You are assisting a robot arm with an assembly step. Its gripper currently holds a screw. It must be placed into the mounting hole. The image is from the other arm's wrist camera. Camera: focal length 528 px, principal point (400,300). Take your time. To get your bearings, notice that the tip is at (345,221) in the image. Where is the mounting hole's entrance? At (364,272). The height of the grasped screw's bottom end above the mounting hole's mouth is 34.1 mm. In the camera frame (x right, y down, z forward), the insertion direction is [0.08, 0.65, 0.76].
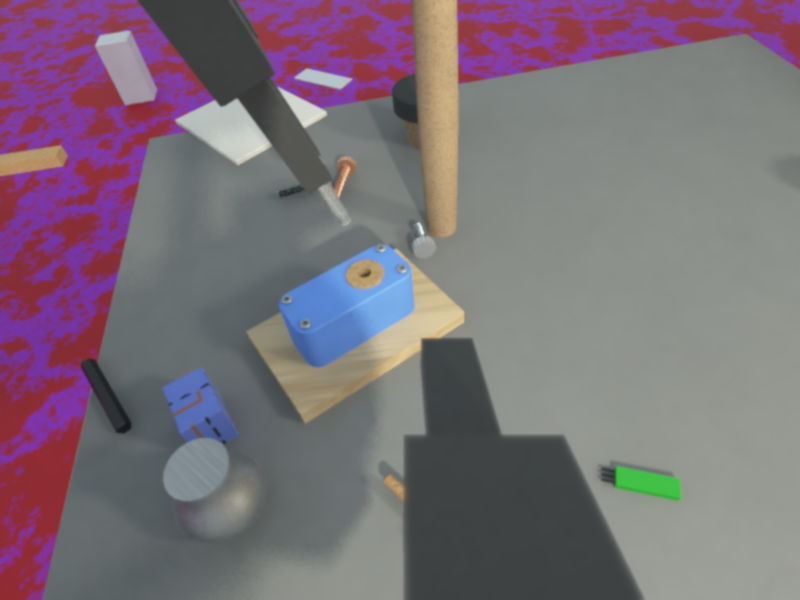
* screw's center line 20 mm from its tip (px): (327,191)
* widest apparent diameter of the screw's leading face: 12 px
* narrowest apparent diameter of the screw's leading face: 8 px
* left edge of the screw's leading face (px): (340,223)
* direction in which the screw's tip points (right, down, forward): [0.33, 0.55, 0.77]
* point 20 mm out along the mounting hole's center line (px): (359,244)
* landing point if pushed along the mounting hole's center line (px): (356,271)

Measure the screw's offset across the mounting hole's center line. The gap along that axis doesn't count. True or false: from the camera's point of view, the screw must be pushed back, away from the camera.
False

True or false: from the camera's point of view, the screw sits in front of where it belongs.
False

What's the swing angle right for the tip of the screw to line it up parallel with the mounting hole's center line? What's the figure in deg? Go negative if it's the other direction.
-15

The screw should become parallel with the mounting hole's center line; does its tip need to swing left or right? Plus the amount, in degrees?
left, 15°
